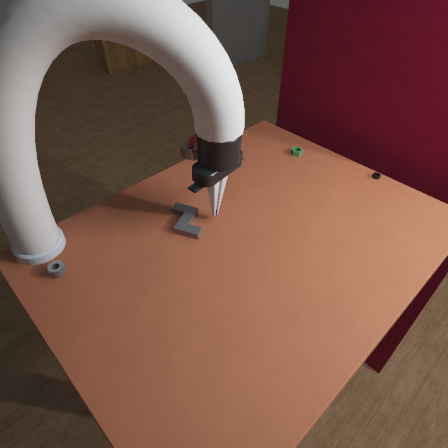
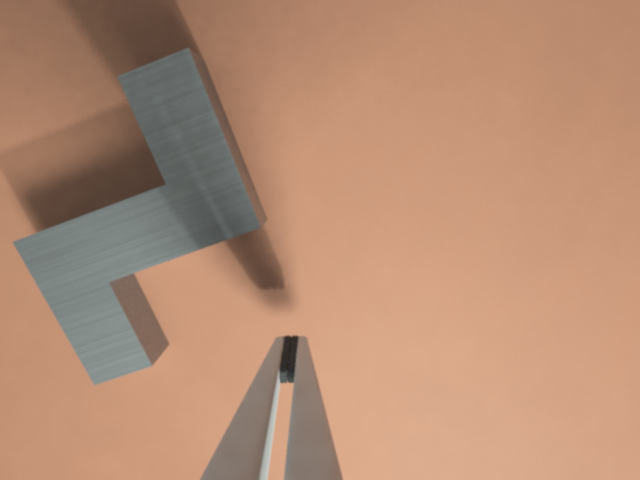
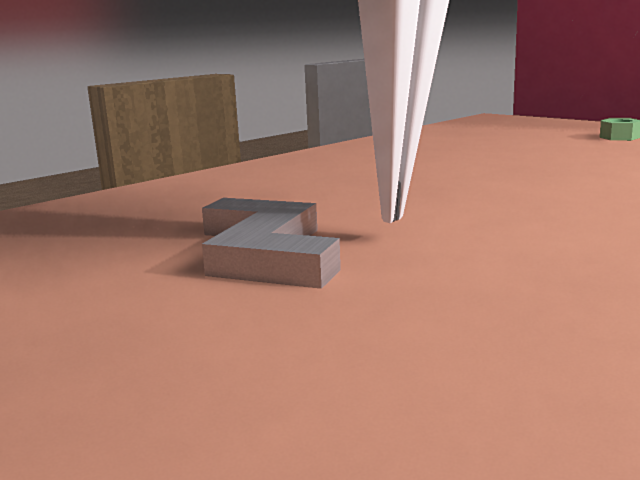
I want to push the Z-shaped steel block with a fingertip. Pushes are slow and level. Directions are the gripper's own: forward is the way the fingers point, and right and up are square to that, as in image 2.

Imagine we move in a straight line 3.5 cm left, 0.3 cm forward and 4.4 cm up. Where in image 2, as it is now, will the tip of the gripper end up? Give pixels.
[170, 210]

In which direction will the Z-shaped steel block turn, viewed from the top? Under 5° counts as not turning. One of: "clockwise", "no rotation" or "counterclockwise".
counterclockwise

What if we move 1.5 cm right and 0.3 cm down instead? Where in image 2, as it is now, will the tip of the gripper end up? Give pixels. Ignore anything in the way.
[338, 348]

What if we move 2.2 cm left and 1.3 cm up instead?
[219, 306]
